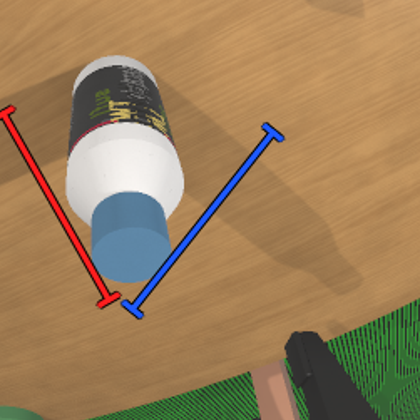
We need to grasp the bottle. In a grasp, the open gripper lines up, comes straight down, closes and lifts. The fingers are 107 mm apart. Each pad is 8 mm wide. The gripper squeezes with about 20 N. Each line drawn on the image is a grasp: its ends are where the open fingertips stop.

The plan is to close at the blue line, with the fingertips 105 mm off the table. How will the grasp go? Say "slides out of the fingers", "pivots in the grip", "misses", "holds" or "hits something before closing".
misses
